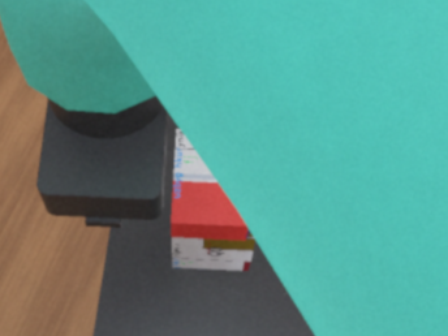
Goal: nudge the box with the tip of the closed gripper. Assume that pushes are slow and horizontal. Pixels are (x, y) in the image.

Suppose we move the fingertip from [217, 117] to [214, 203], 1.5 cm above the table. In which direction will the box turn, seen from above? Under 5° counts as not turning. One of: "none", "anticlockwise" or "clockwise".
none
